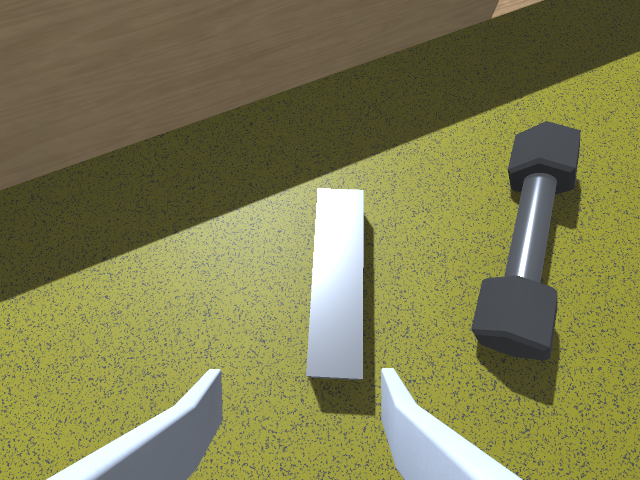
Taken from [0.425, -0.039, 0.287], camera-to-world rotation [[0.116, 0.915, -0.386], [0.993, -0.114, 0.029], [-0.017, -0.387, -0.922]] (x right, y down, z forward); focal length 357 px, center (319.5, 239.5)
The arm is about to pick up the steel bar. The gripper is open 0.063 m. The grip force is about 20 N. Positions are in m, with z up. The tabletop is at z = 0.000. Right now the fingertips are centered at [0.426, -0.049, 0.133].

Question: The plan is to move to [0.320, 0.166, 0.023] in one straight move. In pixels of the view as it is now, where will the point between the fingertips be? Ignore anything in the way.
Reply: [561, 219]

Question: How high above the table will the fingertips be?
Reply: 0.023 m

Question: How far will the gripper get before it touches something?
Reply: About 0.250 m

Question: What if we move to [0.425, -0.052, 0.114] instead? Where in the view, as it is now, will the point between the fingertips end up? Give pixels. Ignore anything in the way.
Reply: [298, 393]

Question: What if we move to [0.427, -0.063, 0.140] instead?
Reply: [262, 403]
